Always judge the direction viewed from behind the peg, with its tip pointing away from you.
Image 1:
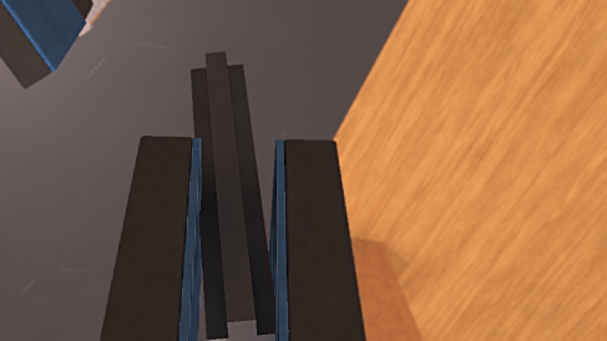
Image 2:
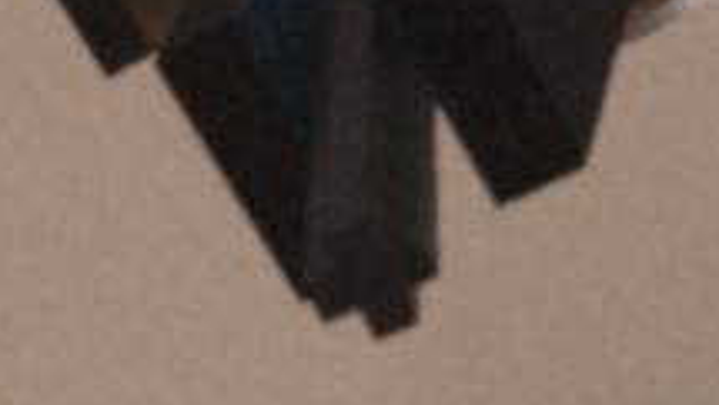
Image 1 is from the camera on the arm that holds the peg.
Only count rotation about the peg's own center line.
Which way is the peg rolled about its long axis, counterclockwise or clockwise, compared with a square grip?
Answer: counterclockwise
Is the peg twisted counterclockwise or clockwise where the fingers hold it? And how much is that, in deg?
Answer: 5 deg counterclockwise
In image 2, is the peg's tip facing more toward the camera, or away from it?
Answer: toward
